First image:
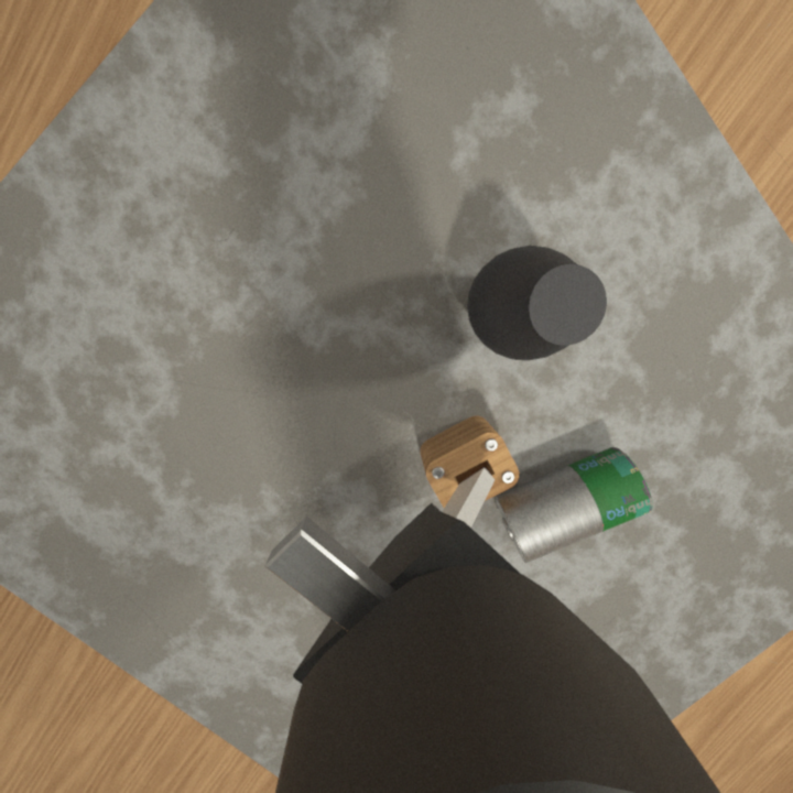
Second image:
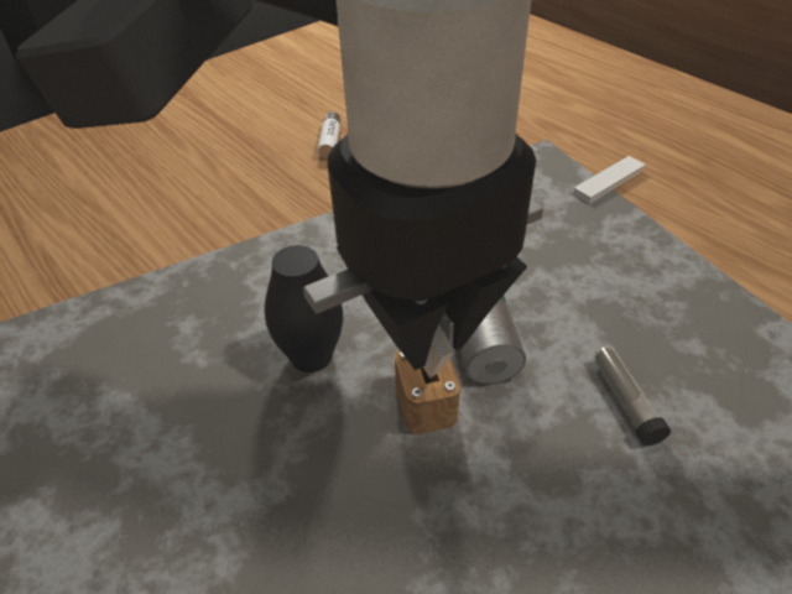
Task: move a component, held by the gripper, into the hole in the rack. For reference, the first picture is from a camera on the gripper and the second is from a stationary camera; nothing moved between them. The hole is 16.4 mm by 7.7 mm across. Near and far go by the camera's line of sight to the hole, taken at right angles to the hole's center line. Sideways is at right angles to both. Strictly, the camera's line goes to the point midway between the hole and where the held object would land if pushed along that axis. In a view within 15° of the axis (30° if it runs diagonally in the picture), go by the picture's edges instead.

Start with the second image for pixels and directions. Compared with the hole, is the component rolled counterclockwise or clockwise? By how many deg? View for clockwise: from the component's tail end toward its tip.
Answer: 17° counterclockwise
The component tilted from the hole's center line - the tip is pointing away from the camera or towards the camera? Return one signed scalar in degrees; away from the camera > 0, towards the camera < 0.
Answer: 31
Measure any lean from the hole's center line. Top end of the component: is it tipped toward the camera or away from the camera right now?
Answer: toward
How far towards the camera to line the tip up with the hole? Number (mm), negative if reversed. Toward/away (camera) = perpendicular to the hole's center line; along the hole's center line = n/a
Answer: -0.7
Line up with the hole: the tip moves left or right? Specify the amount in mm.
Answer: 0.5 mm right
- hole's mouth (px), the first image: (474, 475)
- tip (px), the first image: (476, 481)
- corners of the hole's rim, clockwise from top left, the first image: (453, 477), (487, 459), (495, 473), (461, 491)
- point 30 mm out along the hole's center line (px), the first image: (492, 508)
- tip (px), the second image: (427, 361)
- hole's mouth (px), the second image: (428, 370)
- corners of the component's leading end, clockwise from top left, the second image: (414, 351), (425, 345), (440, 371), (429, 378)
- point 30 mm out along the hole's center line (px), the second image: (429, 330)
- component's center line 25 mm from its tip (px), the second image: (431, 353)
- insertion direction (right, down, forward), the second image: [0.02, 0.71, 0.71]
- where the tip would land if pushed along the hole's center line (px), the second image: (427, 371)
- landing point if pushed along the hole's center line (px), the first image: (472, 474)
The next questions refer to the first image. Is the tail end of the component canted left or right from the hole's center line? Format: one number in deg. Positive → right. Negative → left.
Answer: -30
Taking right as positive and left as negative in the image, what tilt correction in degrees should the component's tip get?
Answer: -30°
